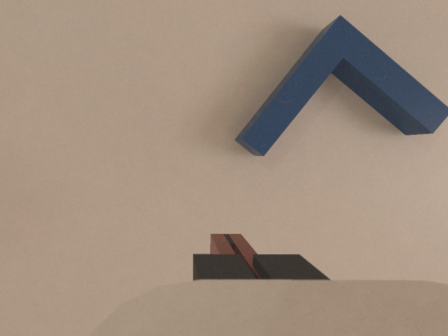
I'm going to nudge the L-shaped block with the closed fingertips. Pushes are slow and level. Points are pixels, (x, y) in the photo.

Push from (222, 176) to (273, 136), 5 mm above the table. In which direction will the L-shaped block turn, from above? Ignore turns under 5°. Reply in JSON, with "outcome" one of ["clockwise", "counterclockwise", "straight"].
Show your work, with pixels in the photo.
In the photo, it goes mostly right.
The center of mass is at (334, 89). Projected to the push's height, it's at (329, 91).
The push's line passes through the center of mass.
Pushing right, through the center of mass, slides it with almost no turn.
Answer: {"outcome": "straight"}
